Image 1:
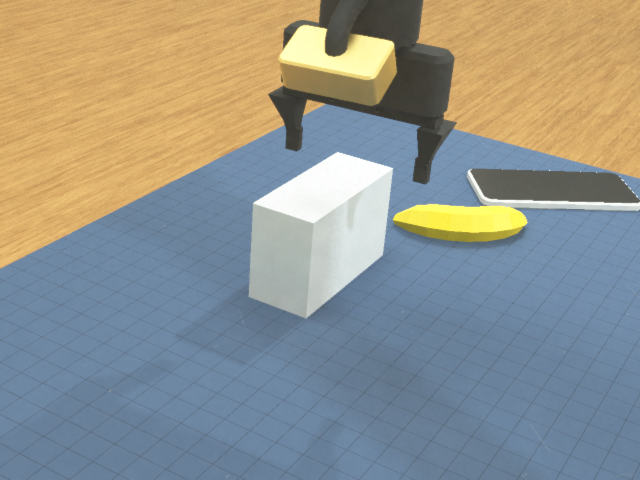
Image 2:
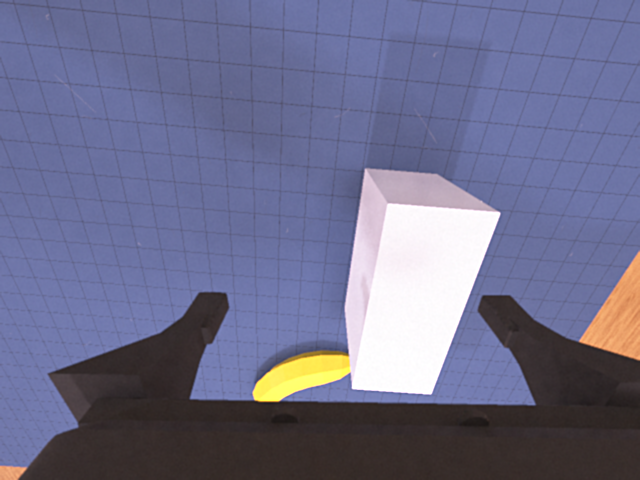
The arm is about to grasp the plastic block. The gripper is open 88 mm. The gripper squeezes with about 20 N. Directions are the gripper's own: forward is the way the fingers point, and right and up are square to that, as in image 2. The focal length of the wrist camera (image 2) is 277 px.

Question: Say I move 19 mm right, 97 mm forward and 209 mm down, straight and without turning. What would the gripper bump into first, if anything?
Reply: The plastic block
